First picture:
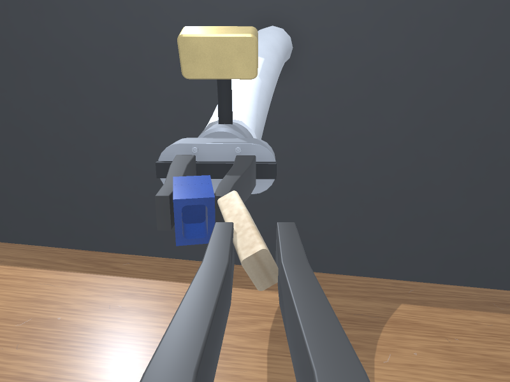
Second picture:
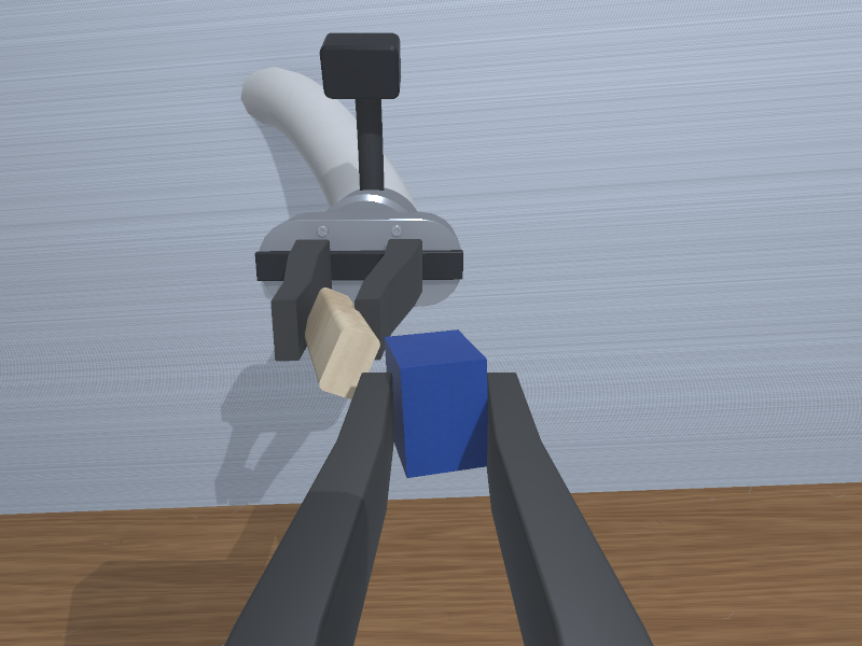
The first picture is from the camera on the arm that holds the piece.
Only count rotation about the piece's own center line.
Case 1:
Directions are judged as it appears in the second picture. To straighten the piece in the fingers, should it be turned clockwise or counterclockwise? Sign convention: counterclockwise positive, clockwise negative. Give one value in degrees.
+26
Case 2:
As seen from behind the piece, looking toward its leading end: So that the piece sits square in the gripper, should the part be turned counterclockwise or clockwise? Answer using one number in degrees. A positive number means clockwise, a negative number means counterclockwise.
+26
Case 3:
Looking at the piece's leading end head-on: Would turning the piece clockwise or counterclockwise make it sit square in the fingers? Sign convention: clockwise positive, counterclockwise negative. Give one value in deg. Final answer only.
-26
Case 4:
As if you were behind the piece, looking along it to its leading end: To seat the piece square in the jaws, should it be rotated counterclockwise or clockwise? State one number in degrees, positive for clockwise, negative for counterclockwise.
+26
